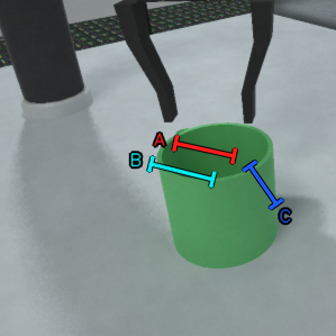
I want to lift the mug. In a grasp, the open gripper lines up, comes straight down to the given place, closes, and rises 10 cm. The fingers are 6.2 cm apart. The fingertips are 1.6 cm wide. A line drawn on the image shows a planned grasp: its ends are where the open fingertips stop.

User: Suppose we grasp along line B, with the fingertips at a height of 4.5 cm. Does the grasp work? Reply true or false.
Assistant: true
